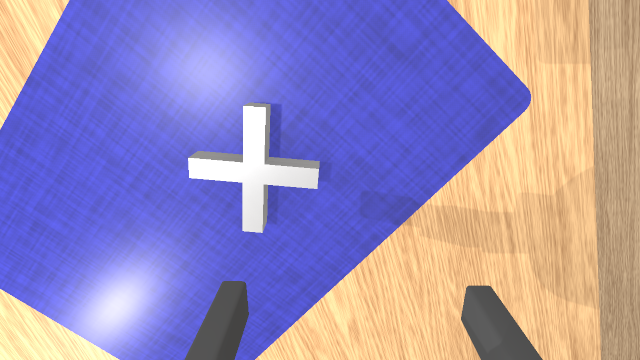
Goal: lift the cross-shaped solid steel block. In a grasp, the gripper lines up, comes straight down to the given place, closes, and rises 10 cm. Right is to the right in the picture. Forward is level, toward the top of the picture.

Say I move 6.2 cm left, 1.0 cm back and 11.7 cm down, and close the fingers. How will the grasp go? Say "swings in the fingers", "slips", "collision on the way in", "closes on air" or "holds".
holds

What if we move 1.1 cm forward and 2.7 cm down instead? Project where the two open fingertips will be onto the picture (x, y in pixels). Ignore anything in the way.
(260, 238) and (443, 241)

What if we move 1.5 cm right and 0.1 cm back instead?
(286, 302) and (502, 306)

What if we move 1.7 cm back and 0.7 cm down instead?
(254, 321) and (451, 325)

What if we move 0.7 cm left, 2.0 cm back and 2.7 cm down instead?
(248, 293) and (419, 297)

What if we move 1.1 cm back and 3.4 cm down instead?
(265, 269) and (433, 272)

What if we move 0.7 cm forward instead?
(246, 284) and (465, 288)

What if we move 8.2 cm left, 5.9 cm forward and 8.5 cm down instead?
(132, 112) and (274, 112)
